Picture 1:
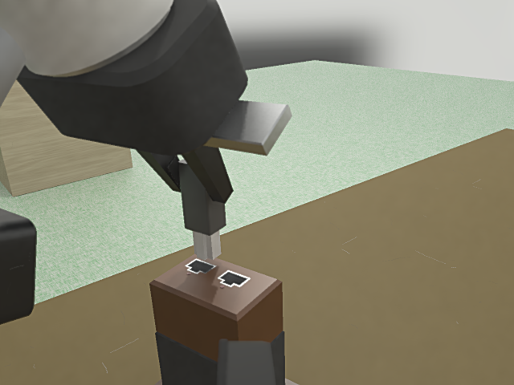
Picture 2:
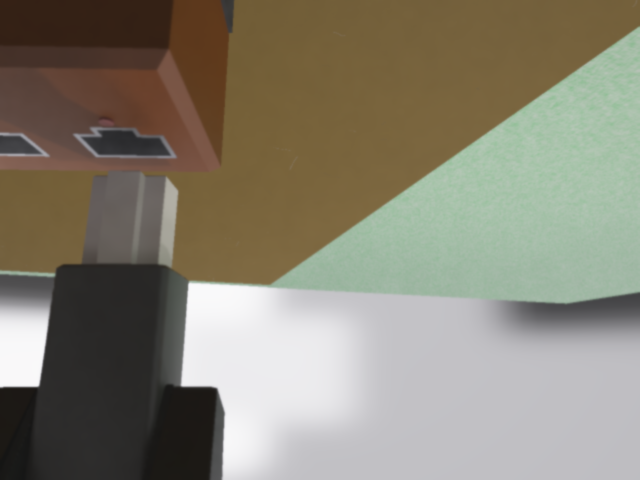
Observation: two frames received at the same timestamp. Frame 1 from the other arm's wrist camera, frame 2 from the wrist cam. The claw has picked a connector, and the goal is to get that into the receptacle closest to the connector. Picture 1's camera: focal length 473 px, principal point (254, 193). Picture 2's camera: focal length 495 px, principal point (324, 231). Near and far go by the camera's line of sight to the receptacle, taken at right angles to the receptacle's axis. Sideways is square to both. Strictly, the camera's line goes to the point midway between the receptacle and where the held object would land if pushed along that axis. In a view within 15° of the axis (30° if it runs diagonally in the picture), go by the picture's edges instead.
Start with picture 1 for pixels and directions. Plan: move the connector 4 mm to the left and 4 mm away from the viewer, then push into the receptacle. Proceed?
No. That move goes the wrong way. Shift the connector 4 mm to the left and 4 mm toward the viewer. Then guide it straight in.
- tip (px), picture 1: (207, 254)
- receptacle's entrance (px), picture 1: (200, 266)
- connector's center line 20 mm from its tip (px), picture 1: (204, 217)
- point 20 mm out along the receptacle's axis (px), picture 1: (197, 229)
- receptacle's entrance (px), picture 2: (127, 146)
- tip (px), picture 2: (137, 182)
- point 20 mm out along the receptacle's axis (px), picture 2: (113, 272)
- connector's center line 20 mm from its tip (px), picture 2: (124, 303)
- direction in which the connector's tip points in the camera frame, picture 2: [0.00, -0.96, 0.27]
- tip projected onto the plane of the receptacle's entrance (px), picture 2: (139, 161)
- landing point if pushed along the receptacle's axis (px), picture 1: (208, 260)
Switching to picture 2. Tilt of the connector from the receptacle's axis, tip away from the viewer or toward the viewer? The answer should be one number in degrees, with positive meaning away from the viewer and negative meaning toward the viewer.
0
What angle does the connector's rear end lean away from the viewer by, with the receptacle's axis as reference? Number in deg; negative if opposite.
0
